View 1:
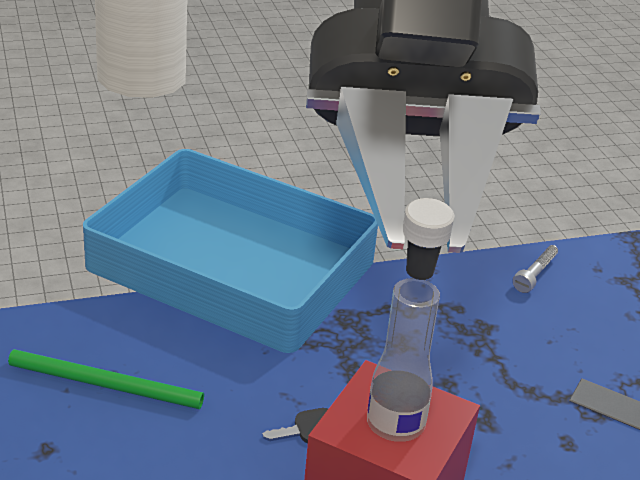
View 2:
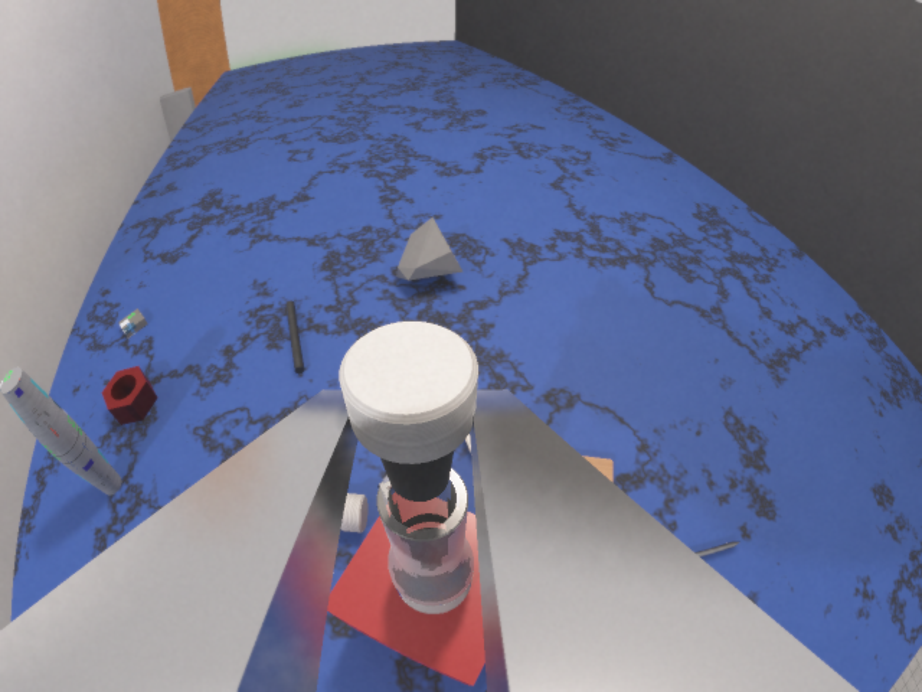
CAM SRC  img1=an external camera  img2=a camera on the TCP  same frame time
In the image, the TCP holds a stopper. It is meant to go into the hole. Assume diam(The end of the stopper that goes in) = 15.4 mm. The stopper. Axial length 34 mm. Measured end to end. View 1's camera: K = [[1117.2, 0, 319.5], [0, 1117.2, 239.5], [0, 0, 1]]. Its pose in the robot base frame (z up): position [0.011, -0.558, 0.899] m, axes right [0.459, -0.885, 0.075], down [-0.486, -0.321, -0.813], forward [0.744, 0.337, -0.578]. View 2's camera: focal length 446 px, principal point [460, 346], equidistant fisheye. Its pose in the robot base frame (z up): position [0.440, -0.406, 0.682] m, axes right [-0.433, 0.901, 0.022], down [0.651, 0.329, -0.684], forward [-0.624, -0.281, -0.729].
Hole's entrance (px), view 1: [416, 291]
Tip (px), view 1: [419, 271]
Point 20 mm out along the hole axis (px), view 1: [422, 257]
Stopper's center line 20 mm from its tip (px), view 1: [425, 236]
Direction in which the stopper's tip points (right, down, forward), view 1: [-0.08, 0.78, 0.62]
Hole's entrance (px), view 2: [422, 497]
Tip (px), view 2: [419, 475]
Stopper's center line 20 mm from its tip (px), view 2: [413, 418]
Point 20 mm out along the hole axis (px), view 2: [417, 457]
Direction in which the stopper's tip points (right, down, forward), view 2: [-0.02, 0.72, 0.69]
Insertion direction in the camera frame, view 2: [-0.02, 0.68, 0.73]
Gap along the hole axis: 0.0121 m
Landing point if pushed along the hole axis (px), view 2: [422, 497]
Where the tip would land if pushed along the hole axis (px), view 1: [416, 291]
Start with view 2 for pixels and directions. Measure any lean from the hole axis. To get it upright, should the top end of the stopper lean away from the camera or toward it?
toward
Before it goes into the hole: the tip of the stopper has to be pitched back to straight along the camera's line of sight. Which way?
Away from the lens
